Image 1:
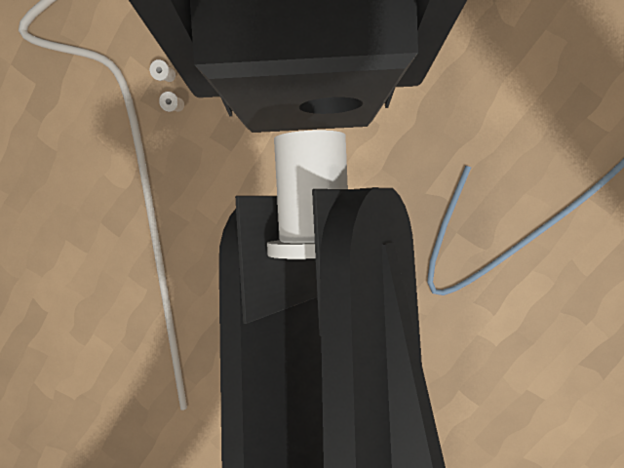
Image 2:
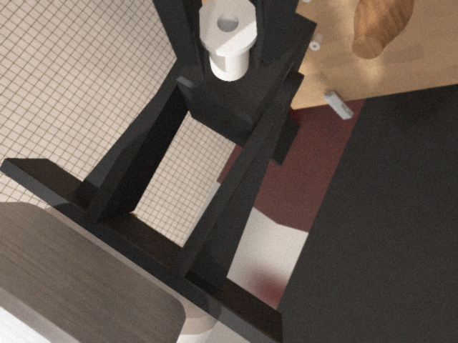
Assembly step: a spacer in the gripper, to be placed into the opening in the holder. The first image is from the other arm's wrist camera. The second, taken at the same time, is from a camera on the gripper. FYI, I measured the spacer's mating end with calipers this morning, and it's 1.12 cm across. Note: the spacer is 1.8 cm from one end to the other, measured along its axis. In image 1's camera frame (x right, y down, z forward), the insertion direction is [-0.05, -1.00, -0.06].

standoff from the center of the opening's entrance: 6.9 mm

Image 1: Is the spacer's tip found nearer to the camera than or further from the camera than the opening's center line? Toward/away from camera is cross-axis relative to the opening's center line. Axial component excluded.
nearer

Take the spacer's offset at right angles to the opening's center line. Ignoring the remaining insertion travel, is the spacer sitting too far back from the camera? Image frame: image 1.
No.
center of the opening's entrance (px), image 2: (235, 46)

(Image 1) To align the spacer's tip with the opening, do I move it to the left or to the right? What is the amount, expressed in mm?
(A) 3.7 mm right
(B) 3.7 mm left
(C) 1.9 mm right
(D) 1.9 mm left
A
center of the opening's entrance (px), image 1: (330, 106)
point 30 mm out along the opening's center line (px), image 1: (338, 273)
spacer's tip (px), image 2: (229, 63)
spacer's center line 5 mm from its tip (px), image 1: (311, 169)
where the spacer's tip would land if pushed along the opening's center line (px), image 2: (230, 74)
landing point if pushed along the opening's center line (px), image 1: (307, 92)
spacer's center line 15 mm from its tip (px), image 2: (228, 30)
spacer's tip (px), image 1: (309, 137)

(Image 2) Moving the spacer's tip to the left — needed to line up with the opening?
no

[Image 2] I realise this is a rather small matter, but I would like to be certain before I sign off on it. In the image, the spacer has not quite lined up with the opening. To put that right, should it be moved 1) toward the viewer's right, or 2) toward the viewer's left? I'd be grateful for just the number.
1

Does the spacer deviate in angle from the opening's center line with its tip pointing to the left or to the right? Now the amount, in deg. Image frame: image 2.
0.0°
